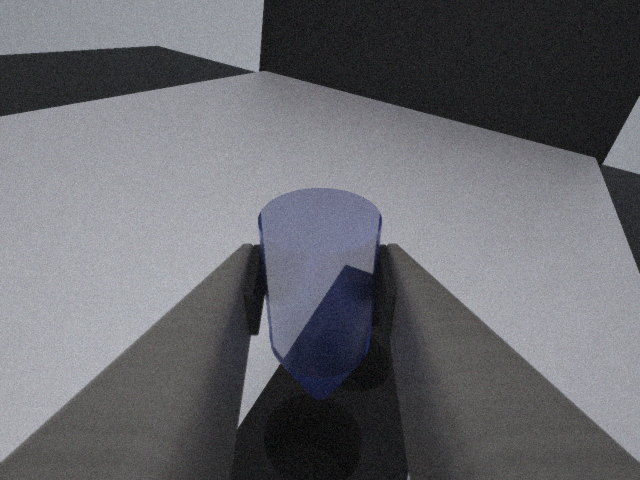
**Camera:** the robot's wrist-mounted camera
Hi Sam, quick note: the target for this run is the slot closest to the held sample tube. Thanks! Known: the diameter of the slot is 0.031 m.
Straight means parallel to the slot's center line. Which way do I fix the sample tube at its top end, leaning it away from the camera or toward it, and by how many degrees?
Away from the camera, 5°
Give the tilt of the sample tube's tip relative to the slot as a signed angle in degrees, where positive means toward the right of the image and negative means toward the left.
+8°
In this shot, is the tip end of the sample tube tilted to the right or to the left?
It's tilted to the right.
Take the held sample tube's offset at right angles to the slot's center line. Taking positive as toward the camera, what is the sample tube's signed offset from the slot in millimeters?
-8 mm
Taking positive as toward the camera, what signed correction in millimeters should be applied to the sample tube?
+8 mm
